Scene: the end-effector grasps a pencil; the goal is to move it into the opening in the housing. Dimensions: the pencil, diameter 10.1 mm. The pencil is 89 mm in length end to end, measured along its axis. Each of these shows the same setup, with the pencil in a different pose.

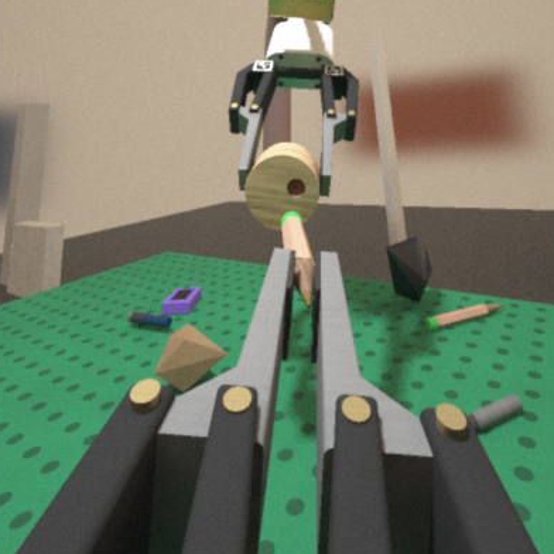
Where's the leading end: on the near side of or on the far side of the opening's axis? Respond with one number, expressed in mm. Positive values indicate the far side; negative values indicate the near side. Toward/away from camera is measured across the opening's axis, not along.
6
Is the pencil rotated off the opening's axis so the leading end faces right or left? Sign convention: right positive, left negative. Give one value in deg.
-5.2
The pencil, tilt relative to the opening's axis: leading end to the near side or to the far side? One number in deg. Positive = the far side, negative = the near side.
10.0
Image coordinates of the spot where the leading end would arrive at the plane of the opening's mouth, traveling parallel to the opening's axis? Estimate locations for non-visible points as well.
(295, 198)

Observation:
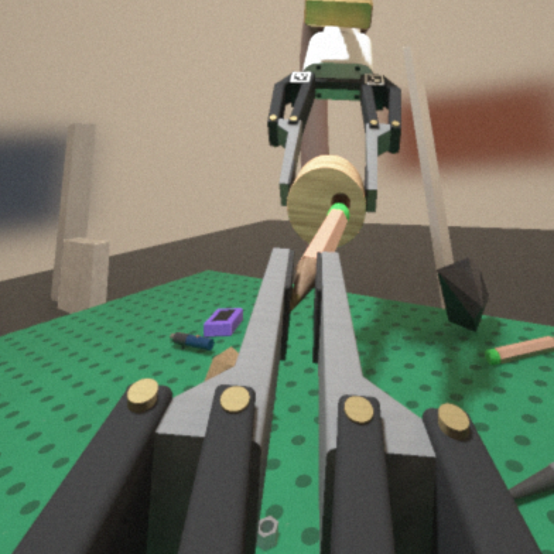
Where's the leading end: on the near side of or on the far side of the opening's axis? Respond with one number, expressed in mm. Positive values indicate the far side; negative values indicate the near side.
-2
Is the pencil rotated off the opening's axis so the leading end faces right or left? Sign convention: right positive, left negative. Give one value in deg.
7.0
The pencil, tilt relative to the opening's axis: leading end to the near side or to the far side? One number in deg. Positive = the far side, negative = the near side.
2.4
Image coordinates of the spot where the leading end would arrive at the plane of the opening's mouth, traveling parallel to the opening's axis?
(340, 199)

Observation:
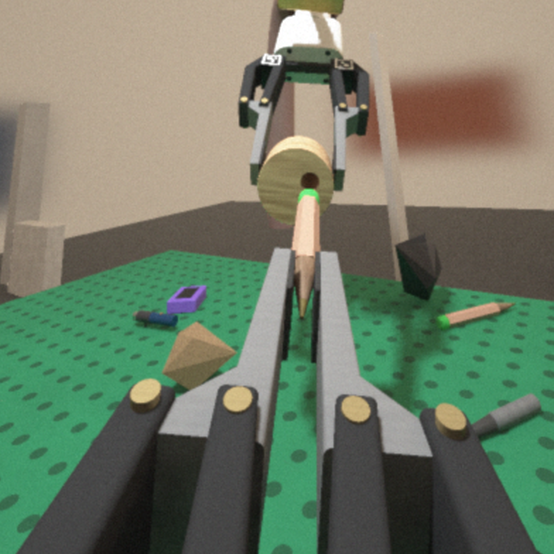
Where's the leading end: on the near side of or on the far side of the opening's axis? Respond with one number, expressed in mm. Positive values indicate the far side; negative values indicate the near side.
0
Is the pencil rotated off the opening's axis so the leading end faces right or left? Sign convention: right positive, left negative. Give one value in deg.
0.0
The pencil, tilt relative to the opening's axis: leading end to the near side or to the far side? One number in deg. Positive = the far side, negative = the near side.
0.0
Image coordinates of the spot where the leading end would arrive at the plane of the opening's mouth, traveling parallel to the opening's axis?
(309, 182)

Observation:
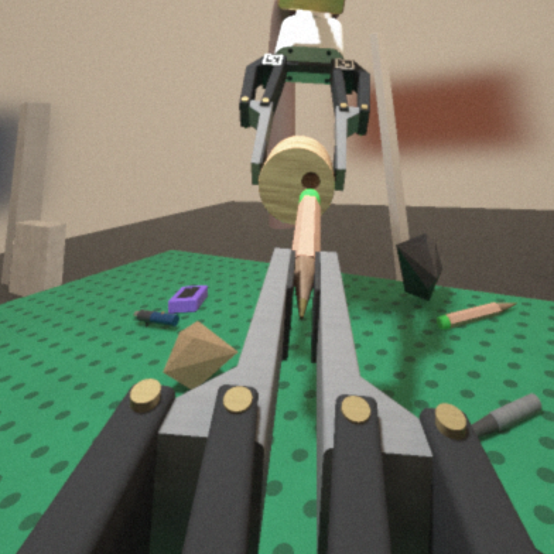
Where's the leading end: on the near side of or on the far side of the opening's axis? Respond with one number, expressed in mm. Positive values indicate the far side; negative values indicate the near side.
0
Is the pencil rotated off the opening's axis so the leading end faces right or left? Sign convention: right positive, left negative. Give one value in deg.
0.2
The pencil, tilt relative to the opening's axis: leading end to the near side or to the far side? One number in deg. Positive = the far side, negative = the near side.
0.0
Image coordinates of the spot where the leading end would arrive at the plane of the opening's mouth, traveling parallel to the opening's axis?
(310, 181)

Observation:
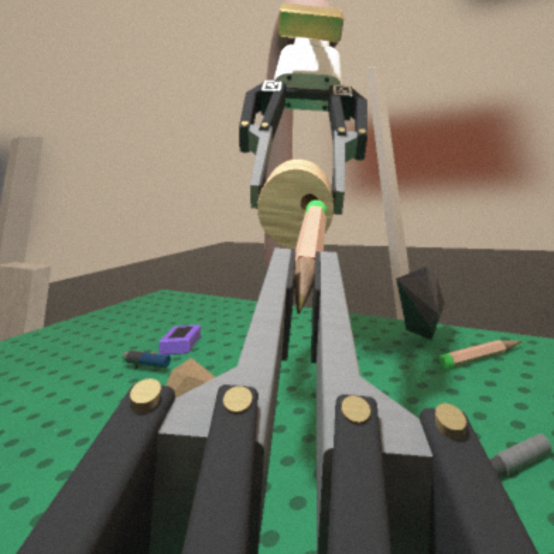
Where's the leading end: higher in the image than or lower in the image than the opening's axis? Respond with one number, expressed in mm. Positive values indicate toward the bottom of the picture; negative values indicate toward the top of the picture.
-4
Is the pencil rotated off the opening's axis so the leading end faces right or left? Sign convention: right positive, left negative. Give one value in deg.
3.3
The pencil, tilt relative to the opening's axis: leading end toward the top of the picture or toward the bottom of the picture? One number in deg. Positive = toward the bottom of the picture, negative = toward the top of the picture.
-0.6
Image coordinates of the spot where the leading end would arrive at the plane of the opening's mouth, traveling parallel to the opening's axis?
(316, 195)

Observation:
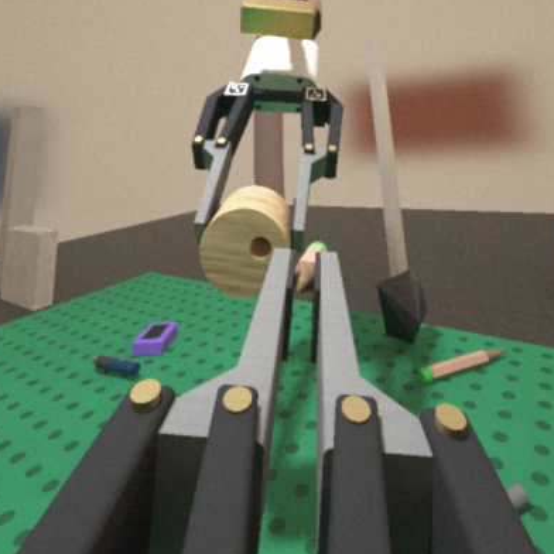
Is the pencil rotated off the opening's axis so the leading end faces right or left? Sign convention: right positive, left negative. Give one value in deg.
6.3
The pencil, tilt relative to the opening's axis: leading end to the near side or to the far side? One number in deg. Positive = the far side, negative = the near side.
19.4
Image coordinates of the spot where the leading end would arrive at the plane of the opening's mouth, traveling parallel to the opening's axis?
(317, 251)

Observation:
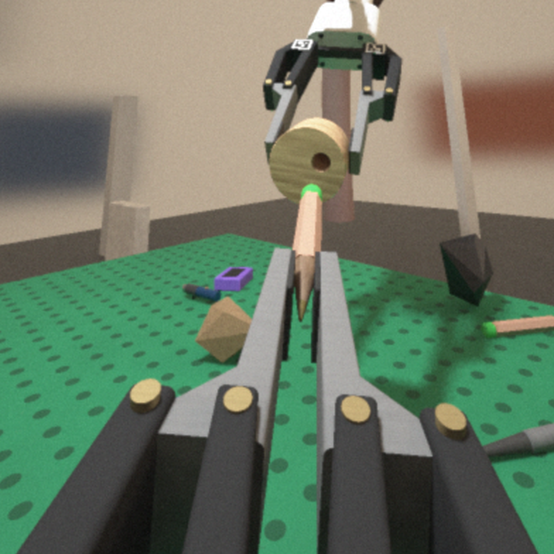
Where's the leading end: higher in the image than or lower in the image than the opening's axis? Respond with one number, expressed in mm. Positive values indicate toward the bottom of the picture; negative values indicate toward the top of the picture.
10
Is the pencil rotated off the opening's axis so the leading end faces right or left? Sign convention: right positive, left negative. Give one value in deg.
-9.3
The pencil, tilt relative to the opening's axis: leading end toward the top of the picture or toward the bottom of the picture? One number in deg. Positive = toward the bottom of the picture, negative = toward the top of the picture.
-1.6
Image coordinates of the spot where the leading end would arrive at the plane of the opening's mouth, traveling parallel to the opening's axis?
(319, 180)

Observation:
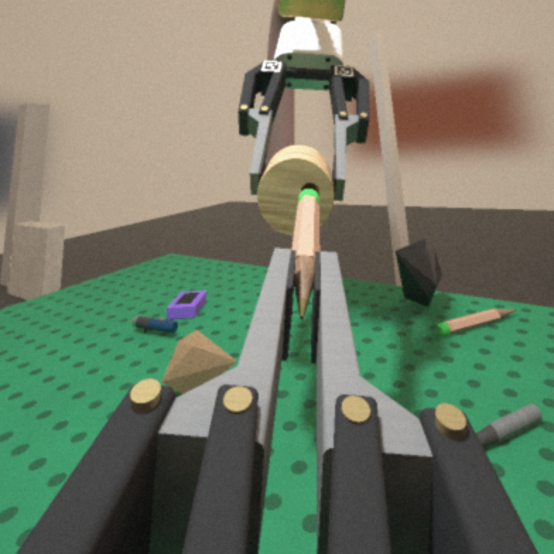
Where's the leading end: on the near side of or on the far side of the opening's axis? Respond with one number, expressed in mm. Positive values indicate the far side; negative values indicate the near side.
-6
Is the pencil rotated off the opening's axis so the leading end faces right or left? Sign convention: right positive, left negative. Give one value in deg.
0.0
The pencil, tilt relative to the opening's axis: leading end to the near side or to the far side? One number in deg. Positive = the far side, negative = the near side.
0.0
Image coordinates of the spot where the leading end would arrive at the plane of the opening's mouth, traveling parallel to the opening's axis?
(309, 182)
